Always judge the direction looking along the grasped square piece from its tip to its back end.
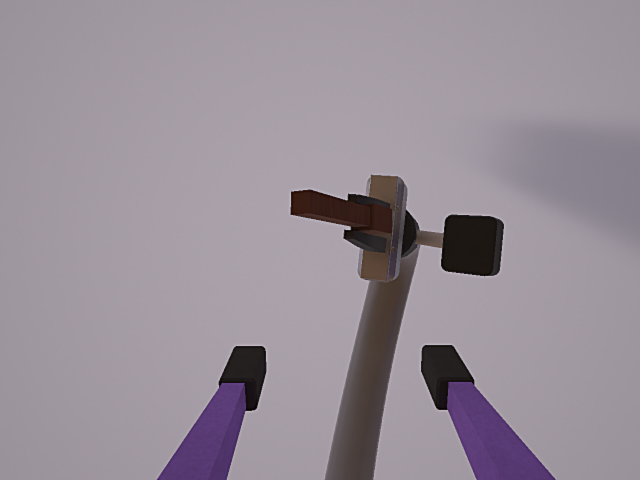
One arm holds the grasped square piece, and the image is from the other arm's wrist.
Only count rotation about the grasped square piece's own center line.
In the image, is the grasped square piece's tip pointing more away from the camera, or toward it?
Toward
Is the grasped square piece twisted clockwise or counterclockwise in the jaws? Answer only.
Counterclockwise
